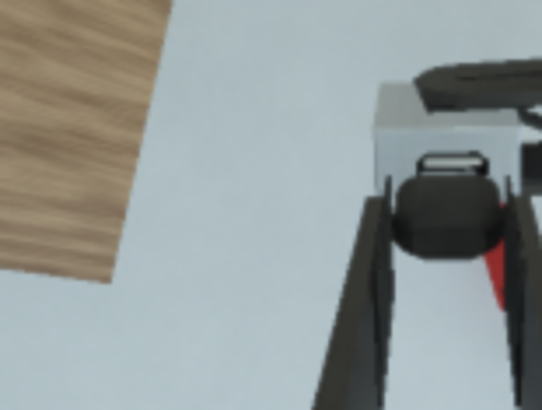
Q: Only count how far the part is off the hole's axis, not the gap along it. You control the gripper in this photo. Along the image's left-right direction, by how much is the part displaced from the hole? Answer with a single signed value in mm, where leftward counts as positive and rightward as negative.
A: +1.1 mm
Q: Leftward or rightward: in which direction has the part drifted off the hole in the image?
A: Leftward
